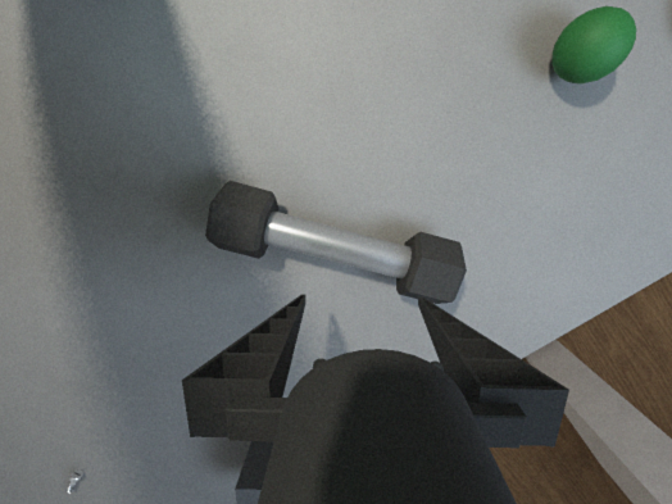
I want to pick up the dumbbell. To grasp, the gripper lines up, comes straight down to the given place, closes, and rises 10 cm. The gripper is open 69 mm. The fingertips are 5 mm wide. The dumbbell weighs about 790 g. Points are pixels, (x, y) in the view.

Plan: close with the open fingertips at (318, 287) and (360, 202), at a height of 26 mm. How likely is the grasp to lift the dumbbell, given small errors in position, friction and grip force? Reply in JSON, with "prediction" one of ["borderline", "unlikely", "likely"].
{"prediction": "borderline"}
